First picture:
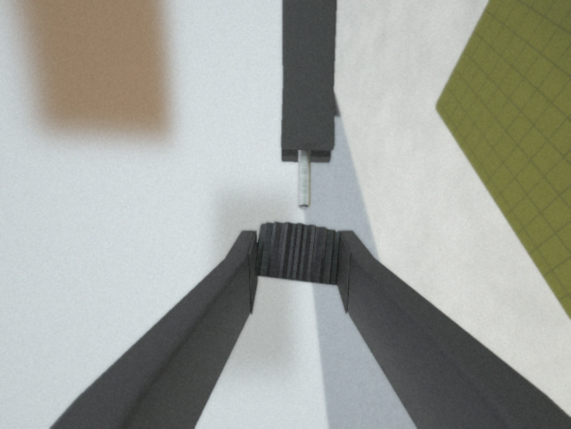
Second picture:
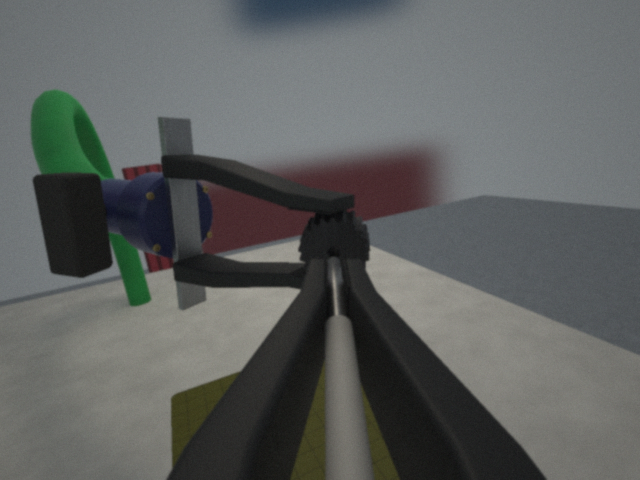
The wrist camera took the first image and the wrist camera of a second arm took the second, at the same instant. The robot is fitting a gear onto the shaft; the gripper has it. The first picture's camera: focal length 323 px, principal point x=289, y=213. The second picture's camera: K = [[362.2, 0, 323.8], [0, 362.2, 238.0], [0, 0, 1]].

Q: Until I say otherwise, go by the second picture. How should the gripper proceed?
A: Swing the gear's back end 5° to the left and 5° away from the viewer, pivoting on its leading end. Shift the gear 1 mm away from the viewer. Then slide it straight on.
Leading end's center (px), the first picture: x=300, y=230
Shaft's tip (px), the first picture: x=304, y=208
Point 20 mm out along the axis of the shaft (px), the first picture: x=303, y=254
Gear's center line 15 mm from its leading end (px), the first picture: x=296, y=265
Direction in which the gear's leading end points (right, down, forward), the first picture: [0.12, -0.97, 0.21]
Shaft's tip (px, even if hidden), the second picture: x=333, y=262
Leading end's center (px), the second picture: x=333, y=252
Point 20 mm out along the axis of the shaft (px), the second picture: x=332, y=249
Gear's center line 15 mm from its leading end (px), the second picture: x=335, y=240
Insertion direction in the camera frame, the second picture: [0.00, 0.27, -0.96]
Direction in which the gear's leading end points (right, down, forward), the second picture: [-0.08, 0.37, -0.93]
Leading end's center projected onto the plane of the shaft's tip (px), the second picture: x=334, y=259
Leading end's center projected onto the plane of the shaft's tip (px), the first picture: x=300, y=208
